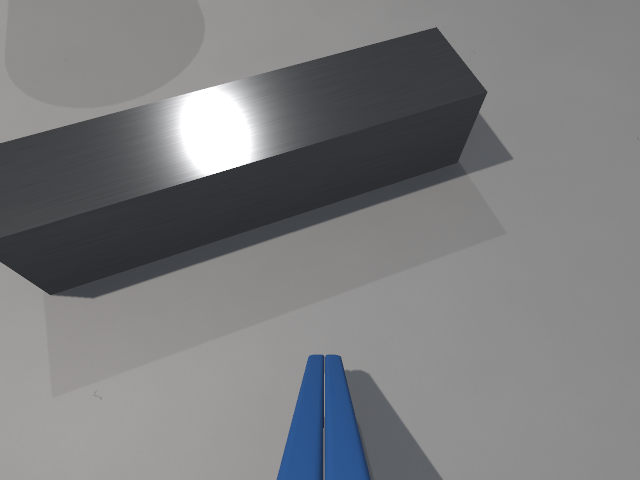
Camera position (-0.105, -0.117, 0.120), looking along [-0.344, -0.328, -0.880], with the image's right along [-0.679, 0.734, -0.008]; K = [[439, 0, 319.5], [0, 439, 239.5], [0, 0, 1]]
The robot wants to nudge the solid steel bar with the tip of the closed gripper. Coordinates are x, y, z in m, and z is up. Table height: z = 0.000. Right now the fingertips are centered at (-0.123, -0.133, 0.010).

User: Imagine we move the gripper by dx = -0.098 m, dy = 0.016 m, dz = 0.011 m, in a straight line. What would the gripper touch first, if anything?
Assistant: Nothing

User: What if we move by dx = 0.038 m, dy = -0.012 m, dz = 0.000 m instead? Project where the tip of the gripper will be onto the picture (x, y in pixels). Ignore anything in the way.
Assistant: (169, 459)
